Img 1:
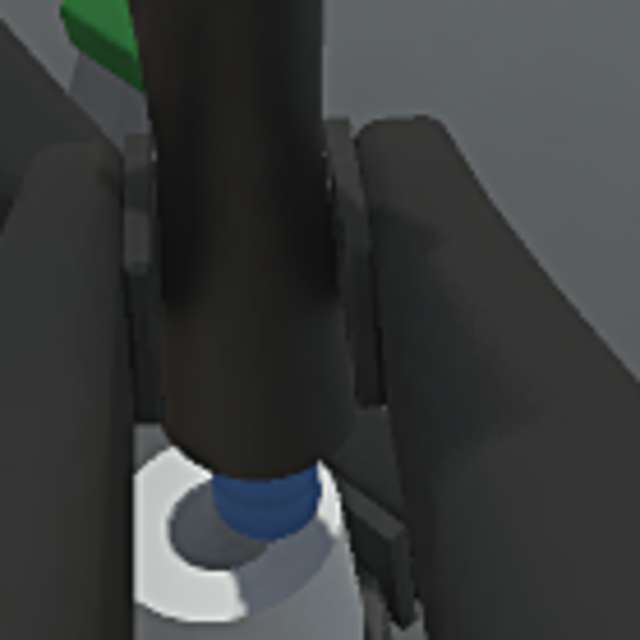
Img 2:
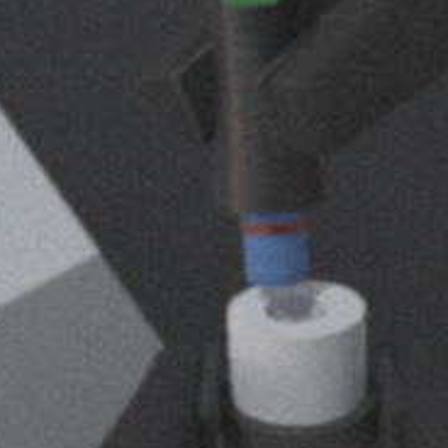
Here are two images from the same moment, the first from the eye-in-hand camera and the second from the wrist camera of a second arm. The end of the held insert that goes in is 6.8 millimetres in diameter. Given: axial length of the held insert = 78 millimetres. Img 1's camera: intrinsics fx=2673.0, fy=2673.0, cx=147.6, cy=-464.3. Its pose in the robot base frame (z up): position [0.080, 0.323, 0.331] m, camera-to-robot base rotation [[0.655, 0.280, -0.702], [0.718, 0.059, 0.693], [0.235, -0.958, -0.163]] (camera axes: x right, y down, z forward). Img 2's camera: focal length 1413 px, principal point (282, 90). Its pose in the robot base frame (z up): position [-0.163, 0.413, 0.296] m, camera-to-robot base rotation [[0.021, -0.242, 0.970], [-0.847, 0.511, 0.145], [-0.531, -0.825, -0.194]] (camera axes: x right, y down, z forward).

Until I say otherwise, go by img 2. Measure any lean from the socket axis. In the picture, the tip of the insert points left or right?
right
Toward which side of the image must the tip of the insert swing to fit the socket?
Left
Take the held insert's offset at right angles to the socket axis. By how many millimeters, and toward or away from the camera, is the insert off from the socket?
2.6 mm away from the camera.
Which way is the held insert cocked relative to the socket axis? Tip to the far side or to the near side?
near side
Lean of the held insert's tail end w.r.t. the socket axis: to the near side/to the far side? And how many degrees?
6° to the far side
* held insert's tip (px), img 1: (267, 497)
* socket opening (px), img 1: (223, 522)
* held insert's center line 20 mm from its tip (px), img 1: (248, 267)
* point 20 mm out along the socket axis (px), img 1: (164, 288)
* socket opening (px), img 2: (296, 308)
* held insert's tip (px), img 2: (277, 279)
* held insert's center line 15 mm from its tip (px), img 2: (267, 148)
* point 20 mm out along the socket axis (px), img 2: (291, 135)
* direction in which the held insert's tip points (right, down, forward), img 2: [0.08, 0.98, 0.17]
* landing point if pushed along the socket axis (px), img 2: (278, 298)
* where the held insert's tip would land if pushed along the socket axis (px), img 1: (273, 523)
